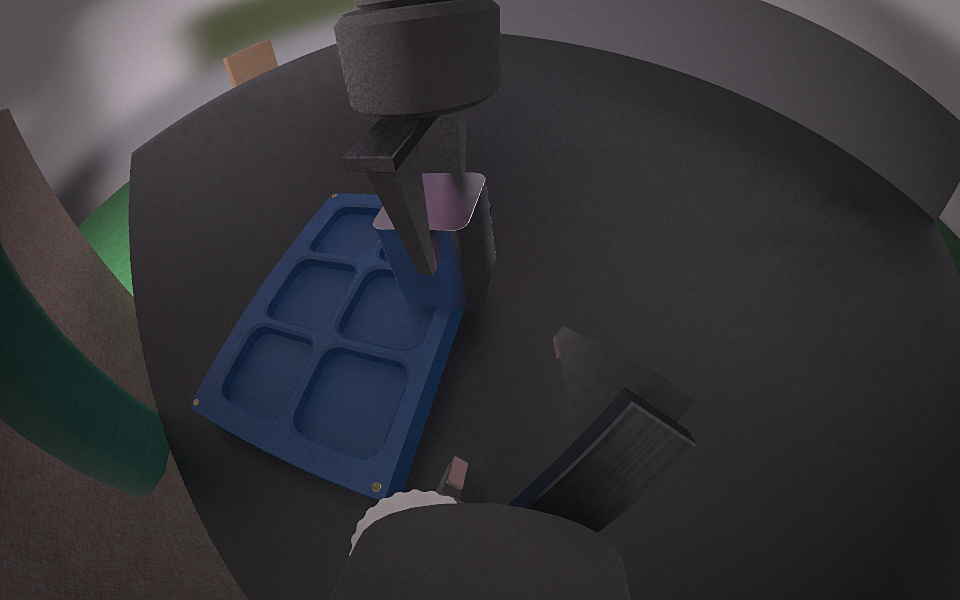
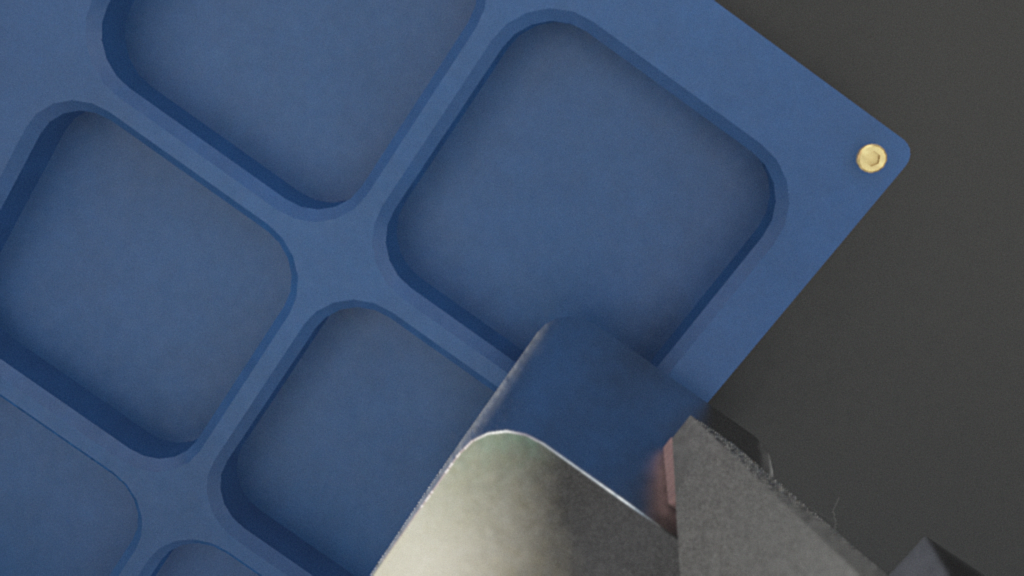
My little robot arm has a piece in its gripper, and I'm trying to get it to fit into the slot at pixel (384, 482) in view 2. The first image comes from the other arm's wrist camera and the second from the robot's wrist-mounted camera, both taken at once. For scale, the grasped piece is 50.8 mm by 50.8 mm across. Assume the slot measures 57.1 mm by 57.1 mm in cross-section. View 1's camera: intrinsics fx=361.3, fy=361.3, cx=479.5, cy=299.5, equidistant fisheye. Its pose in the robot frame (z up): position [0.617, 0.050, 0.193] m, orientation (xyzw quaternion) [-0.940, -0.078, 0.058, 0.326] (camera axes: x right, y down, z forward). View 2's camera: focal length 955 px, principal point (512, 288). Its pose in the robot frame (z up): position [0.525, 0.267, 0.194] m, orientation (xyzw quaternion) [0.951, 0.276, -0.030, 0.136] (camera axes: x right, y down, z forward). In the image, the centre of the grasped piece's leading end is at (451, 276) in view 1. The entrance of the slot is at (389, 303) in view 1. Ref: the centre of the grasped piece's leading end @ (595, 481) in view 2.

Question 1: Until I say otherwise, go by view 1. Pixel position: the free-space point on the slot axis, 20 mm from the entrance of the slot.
(381, 282)
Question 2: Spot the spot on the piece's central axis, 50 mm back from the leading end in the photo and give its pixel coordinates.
(434, 213)
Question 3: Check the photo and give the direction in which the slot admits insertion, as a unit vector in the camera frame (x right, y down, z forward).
[0.06, 0.62, 0.78]
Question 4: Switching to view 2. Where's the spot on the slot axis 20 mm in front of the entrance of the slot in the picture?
(355, 531)
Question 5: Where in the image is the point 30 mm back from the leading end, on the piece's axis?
(575, 557)
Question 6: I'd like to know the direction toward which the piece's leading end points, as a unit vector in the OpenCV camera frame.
[0.19, -0.21, 0.96]
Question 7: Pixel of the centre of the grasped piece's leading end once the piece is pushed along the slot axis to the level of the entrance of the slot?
(596, 477)
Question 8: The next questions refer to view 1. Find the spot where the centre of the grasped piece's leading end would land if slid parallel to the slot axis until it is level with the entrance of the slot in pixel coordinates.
(451, 278)
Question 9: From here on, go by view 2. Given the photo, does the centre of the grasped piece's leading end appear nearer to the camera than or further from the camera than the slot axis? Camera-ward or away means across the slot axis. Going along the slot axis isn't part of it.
Nearer
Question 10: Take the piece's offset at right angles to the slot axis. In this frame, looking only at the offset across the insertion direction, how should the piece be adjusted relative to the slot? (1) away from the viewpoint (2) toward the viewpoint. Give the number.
1
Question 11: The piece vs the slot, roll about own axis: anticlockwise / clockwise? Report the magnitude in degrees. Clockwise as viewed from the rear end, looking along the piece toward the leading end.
Anticlockwise, 1.6 deg
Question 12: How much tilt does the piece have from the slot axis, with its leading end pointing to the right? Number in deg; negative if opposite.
+3.8
